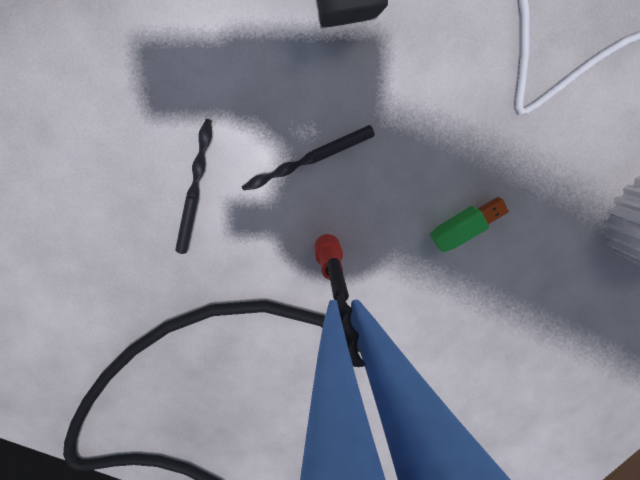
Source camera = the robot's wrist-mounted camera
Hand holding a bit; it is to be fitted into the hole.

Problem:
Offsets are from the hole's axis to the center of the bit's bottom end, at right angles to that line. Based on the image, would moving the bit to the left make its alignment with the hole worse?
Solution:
No
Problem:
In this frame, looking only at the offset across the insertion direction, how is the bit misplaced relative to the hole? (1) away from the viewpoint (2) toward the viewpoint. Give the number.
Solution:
2
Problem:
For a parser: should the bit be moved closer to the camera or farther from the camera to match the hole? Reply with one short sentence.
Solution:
It should be moved farther from the camera.
